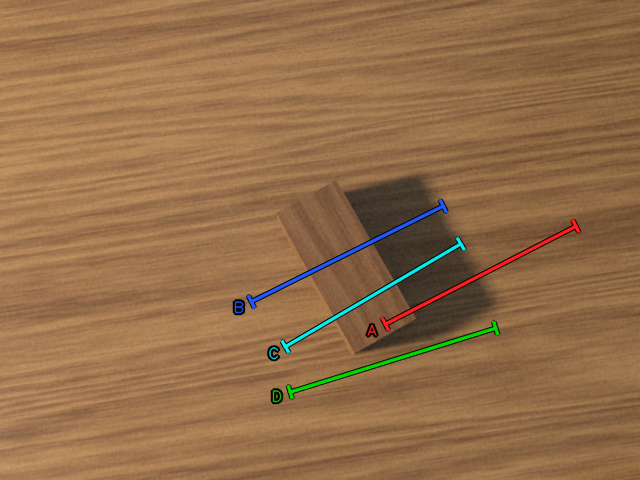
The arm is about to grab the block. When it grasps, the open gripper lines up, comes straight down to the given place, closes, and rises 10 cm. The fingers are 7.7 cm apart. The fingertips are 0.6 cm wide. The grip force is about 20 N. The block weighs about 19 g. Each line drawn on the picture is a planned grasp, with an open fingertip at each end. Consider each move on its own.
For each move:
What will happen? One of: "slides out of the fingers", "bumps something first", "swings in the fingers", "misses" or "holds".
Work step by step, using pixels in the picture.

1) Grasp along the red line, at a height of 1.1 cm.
Open fingertips: (385, 324) and (575, 226)
Way in: a finger hits the block at (387, 330).
Answer: bumps something first

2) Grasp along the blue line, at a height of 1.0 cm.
Open fingertips: (251, 301) and (443, 206)
Way in: clear.
The fingers overlap it by 1.4 cm from their tips.
Width at the pads: 2.3 cm
Once gripped, the pads press on it head-on.
Weight: about 19 g
Center of mass: (344, 269), 0.5 cm horizontally from the middle of where it's gripped
The pads can hold that.
Answer: holds
